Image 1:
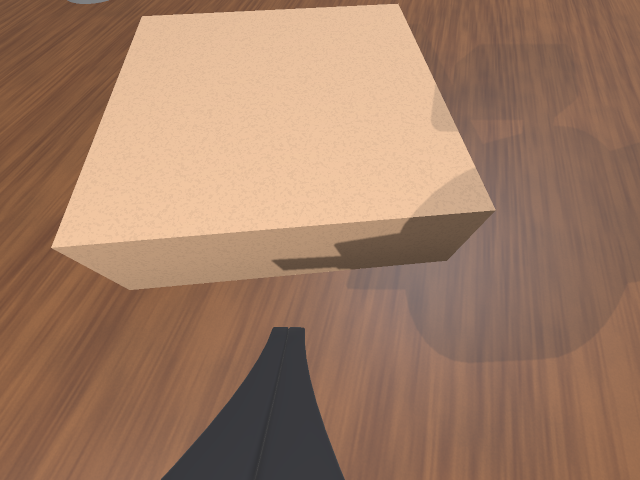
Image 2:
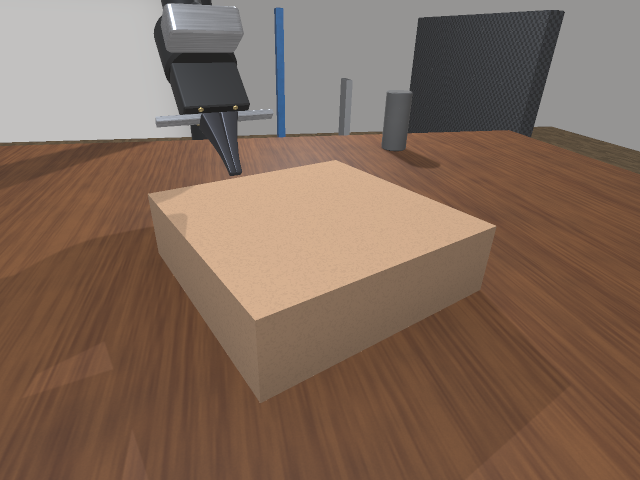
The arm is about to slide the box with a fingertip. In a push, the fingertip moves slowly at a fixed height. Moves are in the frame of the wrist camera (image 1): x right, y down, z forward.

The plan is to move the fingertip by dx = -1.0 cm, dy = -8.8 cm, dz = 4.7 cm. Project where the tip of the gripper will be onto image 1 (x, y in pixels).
(280, 141)

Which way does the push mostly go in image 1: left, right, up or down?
up

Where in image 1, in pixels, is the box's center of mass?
(281, 128)

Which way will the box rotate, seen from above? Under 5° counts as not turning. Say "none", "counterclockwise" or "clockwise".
none

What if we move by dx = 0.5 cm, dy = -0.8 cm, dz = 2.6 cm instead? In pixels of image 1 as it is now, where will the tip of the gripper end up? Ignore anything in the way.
(305, 296)
